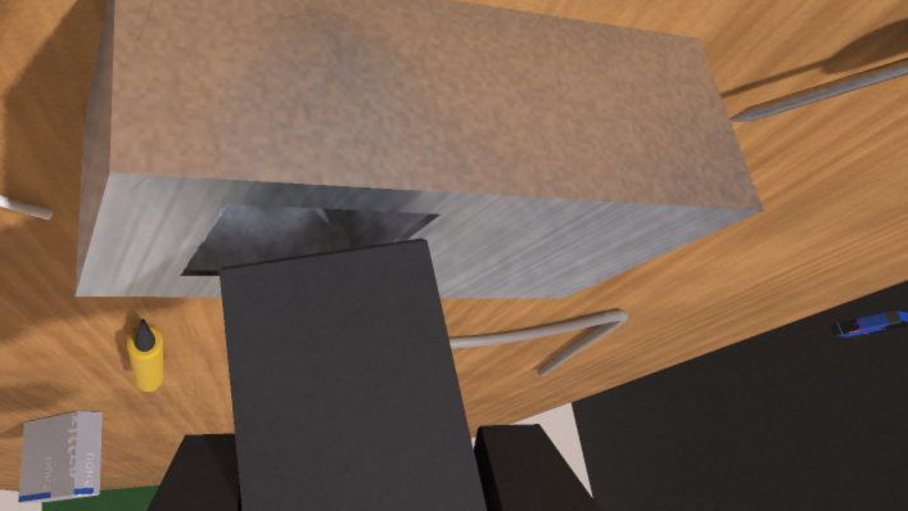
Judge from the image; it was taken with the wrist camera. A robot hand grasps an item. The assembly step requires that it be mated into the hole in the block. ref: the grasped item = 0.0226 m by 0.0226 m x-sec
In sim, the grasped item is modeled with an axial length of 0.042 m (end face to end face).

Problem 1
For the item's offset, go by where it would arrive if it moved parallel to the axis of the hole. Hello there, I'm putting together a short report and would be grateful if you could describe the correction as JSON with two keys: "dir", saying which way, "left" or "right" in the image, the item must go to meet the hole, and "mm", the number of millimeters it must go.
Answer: {"dir": "left", "mm": 2}
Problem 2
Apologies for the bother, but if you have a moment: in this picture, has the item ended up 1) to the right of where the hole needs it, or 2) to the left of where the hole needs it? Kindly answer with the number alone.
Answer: 1
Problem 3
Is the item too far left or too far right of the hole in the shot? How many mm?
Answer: Right, 2 mm
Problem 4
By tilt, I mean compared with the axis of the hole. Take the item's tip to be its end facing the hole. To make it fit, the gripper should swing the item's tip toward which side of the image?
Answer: Right
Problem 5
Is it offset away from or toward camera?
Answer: Away
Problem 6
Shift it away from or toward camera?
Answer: Toward
